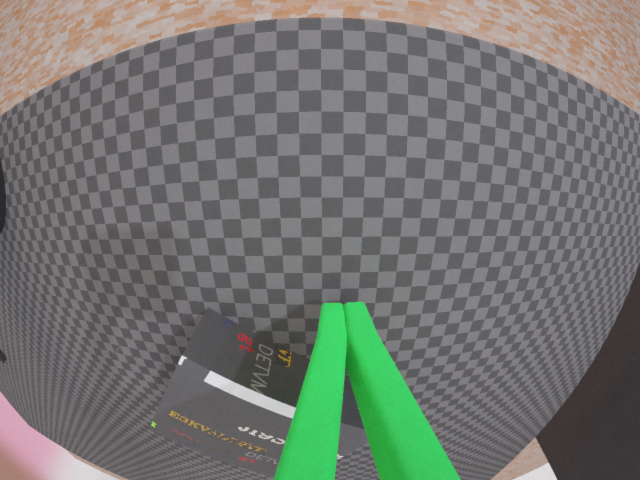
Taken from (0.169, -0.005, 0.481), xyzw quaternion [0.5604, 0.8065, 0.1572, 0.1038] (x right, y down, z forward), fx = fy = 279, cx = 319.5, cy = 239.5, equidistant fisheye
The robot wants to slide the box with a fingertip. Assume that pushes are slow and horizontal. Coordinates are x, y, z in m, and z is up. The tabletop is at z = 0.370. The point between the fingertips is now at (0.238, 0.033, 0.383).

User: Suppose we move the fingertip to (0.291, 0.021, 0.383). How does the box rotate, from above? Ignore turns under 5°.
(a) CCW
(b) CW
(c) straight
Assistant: c
